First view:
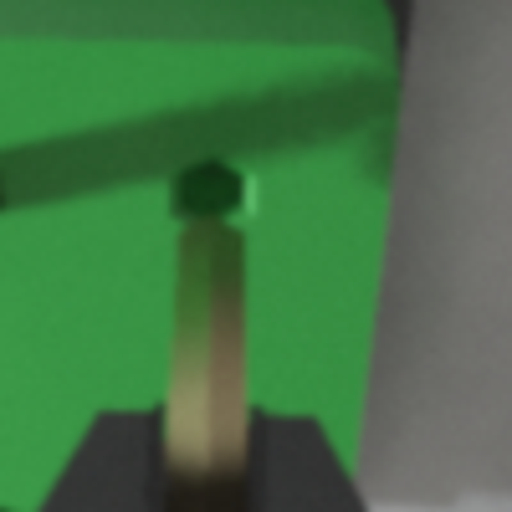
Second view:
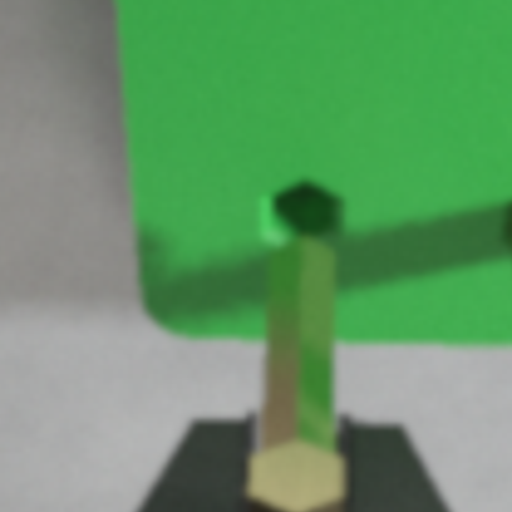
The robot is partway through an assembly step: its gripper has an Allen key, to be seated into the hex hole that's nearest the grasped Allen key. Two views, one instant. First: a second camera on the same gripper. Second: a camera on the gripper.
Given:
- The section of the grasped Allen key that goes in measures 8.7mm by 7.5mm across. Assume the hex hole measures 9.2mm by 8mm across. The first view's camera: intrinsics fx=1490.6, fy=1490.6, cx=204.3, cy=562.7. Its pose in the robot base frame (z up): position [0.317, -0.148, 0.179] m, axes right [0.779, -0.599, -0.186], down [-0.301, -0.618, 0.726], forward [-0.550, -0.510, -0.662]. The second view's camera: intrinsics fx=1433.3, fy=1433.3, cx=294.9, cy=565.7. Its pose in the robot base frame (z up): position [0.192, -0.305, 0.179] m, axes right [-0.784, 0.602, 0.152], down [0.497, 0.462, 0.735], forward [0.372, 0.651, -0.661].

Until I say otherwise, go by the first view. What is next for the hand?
It's lined up and straight, so slide it straight in.
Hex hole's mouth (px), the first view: (212, 196)
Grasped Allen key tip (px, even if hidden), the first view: (211, 244)
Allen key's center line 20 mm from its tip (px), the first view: (208, 359)
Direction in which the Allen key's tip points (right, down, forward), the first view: [0.02, -0.74, 0.67]
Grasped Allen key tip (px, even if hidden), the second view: (301, 263)
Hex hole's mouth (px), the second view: (302, 217)
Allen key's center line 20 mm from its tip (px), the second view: (299, 374)
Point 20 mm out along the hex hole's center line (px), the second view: (300, 320)
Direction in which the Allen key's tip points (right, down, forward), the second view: [0.02, -0.74, 0.67]
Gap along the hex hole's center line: 9.3 mm
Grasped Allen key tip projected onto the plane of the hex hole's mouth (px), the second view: (302, 217)
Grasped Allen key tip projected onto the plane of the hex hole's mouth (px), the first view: (212, 196)

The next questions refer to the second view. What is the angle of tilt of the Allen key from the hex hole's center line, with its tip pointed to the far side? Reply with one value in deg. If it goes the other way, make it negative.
0

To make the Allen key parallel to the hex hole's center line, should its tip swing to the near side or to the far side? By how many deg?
0°
